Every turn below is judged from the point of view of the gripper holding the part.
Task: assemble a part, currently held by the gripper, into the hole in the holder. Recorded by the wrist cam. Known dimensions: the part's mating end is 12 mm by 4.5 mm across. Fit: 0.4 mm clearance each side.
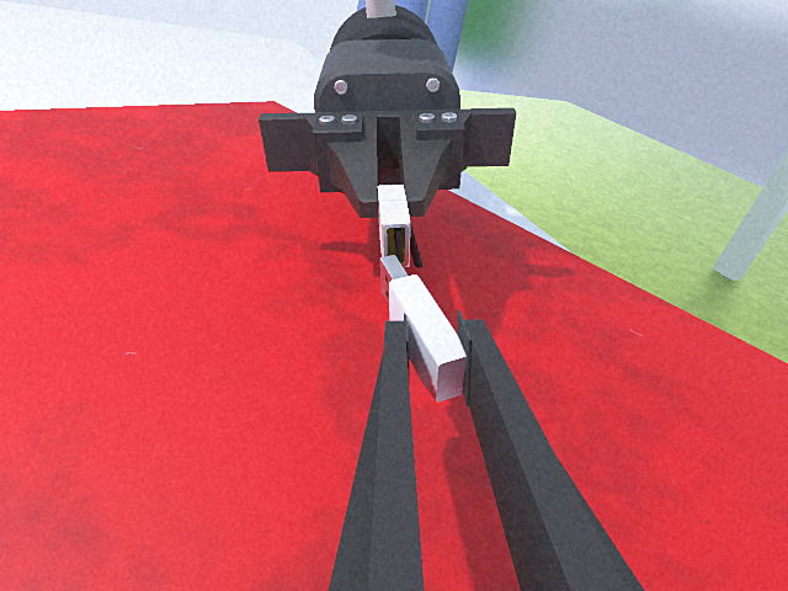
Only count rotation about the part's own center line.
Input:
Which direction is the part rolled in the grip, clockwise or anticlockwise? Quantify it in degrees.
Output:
0 deg
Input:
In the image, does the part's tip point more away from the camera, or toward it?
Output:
away
